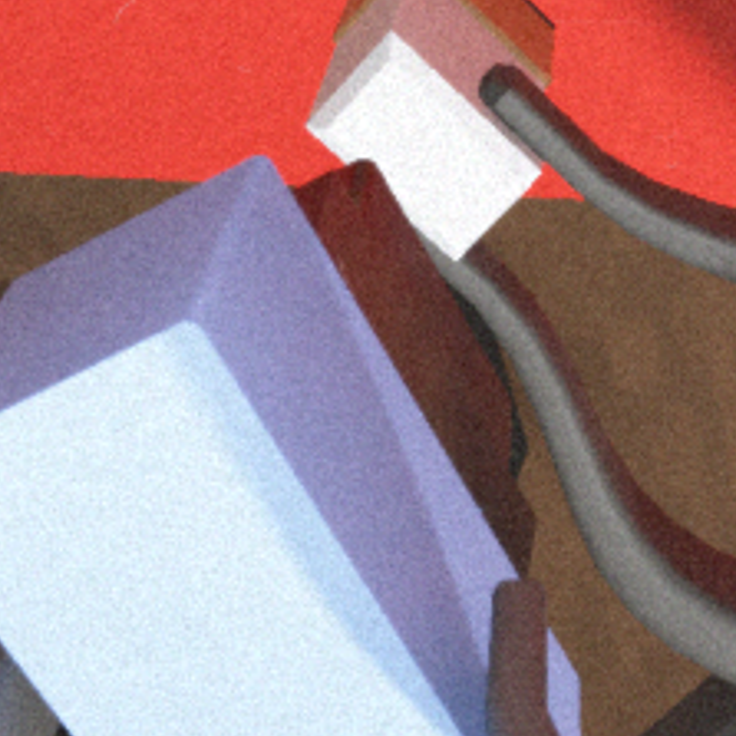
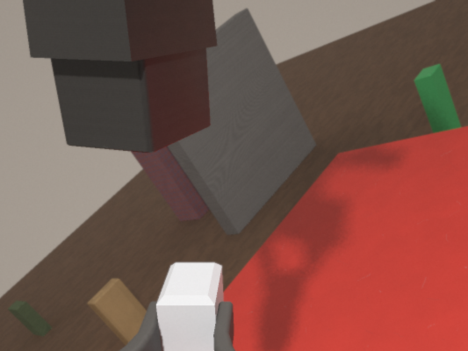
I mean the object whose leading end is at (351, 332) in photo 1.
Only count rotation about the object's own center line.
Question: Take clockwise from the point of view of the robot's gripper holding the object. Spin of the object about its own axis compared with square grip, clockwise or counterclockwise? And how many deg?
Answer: Counterclockwise, 26.8 degrees
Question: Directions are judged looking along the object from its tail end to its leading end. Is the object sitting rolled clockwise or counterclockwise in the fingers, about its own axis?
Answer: Counterclockwise
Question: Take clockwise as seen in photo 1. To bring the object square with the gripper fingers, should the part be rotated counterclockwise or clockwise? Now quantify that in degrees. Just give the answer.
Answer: Clockwise, 26.8 degrees
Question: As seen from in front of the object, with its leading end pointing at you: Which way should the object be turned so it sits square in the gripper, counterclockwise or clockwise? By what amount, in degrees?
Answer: Counterclockwise, 26.8 degrees
